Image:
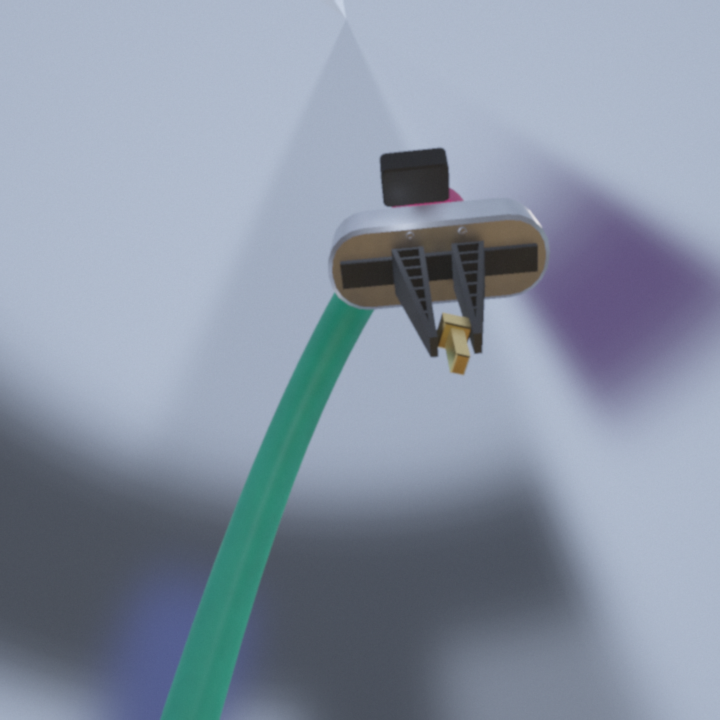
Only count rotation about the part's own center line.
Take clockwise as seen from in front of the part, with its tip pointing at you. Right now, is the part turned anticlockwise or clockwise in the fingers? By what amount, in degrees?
19° clockwise
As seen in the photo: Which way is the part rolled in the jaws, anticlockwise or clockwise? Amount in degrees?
19° clockwise
